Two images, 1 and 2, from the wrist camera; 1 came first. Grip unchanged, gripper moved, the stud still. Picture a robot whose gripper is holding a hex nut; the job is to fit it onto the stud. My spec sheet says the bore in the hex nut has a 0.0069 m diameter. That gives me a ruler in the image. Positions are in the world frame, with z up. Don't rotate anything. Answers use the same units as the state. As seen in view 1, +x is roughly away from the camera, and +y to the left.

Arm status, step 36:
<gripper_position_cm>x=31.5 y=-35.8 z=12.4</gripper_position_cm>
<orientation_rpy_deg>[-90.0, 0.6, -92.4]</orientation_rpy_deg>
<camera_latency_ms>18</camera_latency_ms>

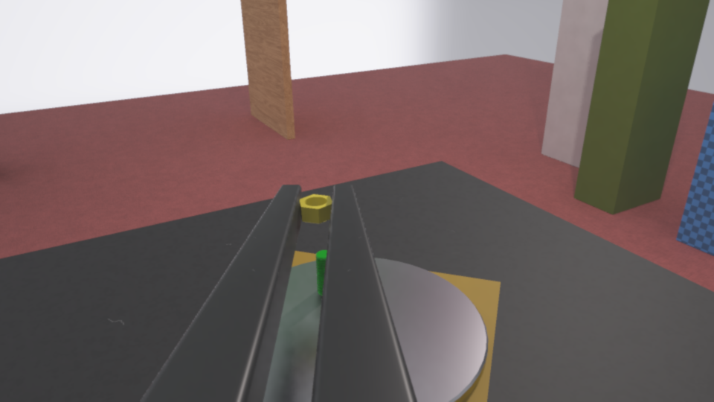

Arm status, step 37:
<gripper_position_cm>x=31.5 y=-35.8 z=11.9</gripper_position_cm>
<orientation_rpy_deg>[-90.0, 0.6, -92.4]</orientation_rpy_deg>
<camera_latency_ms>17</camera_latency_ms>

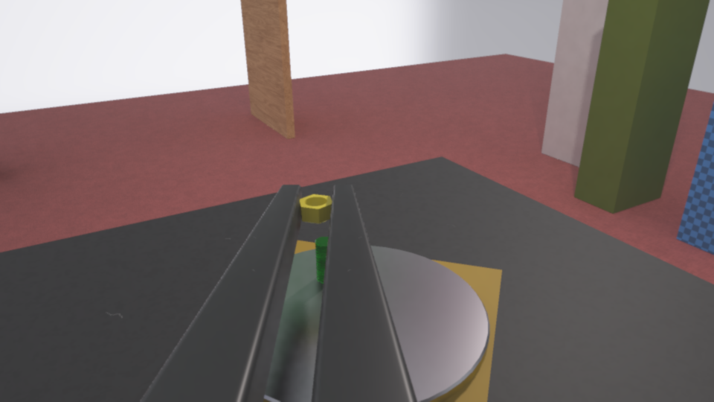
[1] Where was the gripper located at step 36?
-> x=31.5 y=-35.8 z=12.4
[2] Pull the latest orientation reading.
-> [-90.0, 0.6, -92.4]
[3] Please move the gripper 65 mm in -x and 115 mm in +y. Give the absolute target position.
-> x=25.0 y=-24.3 z=11.9
